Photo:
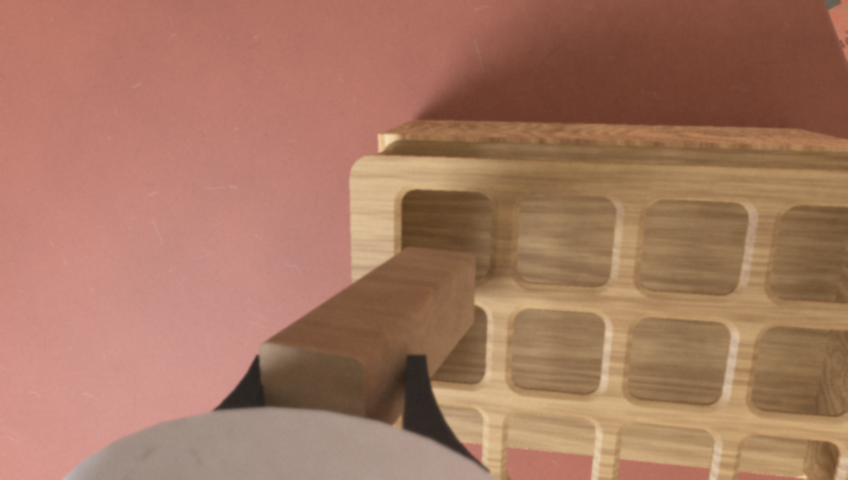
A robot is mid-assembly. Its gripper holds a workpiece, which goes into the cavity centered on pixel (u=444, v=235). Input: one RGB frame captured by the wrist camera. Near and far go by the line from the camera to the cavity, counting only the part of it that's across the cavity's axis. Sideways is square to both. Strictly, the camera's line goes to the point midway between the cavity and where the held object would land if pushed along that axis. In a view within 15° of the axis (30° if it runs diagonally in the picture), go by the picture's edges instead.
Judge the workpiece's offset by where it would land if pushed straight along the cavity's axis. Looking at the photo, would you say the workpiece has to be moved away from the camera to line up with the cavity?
No
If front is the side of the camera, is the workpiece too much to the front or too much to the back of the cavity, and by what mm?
Too much to the back, 12.3 mm.
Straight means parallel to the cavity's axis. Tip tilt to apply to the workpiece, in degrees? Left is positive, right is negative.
+10°
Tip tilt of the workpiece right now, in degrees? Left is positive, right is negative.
-10°
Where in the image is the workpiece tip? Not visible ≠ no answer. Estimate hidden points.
(438, 285)
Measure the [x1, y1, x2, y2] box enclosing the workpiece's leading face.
[403, 245, 476, 326]
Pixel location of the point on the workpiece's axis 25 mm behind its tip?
(408, 314)
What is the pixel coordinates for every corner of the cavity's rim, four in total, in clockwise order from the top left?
(400, 189), (492, 192), (488, 282), (400, 276)
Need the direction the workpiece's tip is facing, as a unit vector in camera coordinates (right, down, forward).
[0.35, -0.24, 0.90]
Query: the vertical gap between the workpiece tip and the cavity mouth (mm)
10.2
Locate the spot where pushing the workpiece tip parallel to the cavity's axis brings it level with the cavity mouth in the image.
(443, 275)
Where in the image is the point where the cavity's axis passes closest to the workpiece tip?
(440, 244)
